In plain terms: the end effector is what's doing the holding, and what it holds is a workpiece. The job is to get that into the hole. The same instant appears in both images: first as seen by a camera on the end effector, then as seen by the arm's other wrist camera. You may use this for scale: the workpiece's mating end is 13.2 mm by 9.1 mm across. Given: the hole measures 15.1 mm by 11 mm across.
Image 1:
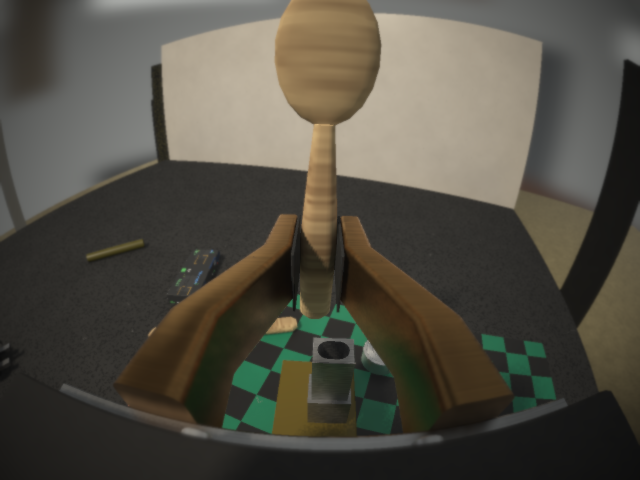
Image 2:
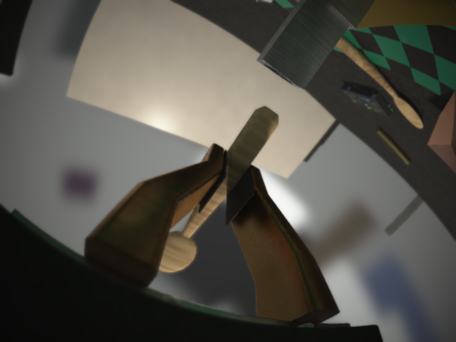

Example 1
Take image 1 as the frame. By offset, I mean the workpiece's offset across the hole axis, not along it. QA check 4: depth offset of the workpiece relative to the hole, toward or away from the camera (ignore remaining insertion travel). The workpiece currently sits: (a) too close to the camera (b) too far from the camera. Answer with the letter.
b
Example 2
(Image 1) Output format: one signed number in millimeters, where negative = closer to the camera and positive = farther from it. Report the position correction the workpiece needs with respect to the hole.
-8.1
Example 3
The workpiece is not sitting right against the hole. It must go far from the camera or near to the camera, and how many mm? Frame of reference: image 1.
Near to the camera, by 8.1 mm.
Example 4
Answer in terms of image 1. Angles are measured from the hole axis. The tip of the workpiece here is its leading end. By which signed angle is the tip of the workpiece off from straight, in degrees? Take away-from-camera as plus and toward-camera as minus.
+8°
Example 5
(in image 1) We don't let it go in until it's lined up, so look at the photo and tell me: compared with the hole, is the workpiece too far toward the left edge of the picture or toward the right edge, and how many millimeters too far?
Toward the left edge, 9.7 mm
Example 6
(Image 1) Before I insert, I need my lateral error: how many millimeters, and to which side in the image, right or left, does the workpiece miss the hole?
9.7 mm, left
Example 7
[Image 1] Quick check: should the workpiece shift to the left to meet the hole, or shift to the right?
It should shift to the right.
